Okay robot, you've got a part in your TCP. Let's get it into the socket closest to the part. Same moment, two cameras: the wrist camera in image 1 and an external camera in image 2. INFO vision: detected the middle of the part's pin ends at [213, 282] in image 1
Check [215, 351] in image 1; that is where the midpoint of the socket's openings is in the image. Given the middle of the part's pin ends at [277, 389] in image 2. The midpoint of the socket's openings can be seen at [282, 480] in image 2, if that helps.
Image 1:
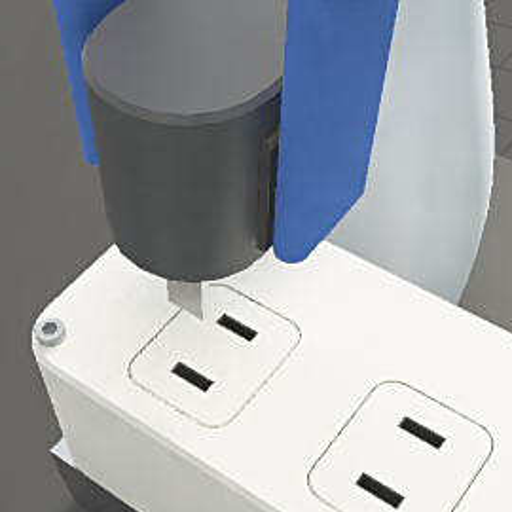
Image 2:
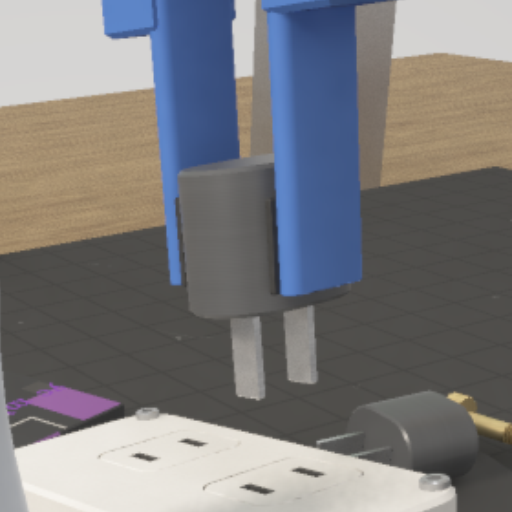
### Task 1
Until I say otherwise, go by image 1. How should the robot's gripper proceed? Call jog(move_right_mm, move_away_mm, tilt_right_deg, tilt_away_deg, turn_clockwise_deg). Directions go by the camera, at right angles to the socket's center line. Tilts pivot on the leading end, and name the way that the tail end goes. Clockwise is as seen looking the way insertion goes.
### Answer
jog(-0.2, 0.1, -1, 1, 1)
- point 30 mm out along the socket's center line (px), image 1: [210, 218]
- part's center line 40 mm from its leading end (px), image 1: [212, 26]
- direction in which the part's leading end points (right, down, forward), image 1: [0.02, 0.48, 0.87]
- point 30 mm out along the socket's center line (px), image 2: [273, 320]
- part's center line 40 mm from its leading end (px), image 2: [261, 159]
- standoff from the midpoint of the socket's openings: 17.4 mm
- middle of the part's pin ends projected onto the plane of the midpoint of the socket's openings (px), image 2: [282, 480]
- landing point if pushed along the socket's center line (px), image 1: [215, 352]
